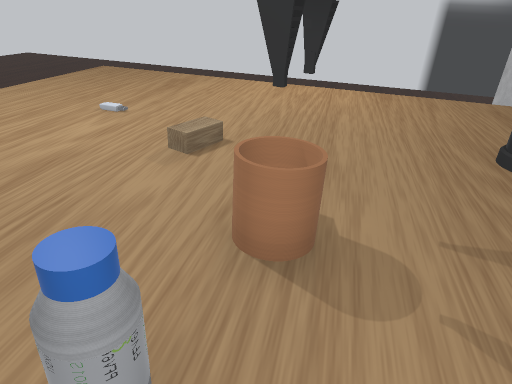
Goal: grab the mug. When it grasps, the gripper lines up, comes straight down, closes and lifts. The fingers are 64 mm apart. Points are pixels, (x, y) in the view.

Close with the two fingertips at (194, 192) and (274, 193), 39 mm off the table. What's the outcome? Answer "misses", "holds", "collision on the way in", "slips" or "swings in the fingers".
holds
